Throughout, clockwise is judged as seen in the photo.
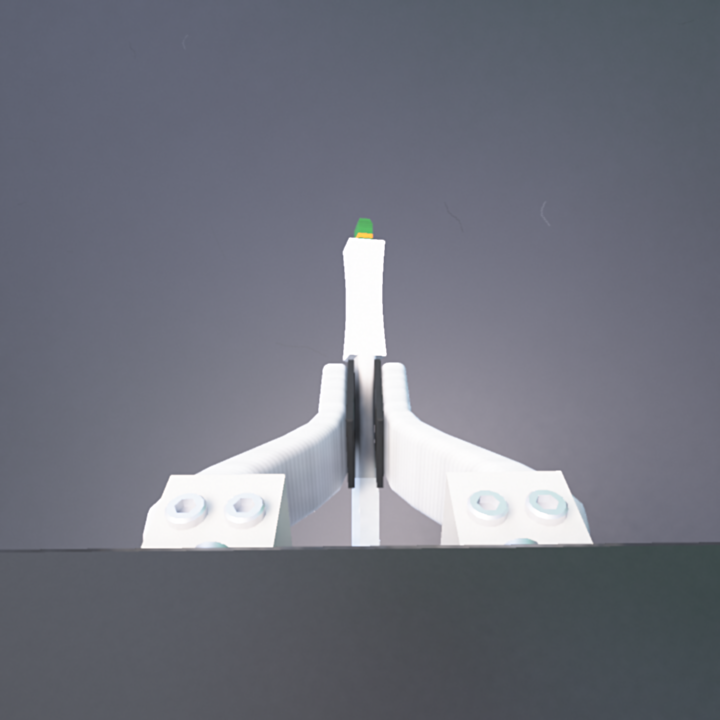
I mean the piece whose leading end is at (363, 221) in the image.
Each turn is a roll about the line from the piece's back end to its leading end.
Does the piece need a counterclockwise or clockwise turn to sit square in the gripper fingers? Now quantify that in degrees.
12 deg counterclockwise
